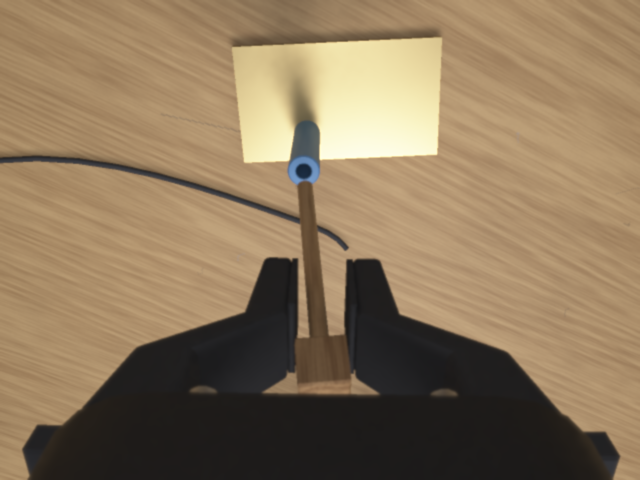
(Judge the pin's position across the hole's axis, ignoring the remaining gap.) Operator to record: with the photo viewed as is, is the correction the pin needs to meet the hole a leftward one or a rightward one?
Leftward
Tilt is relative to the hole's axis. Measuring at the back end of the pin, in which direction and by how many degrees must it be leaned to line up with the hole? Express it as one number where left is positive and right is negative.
+7°
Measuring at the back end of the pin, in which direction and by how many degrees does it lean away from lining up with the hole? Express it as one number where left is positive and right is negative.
-7°
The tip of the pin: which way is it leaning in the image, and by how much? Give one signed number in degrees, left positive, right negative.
7°
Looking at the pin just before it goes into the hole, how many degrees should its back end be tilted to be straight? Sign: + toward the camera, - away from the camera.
+22°
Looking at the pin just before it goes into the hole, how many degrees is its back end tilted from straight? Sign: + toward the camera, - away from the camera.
-22°
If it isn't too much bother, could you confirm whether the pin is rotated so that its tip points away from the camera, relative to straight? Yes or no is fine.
No
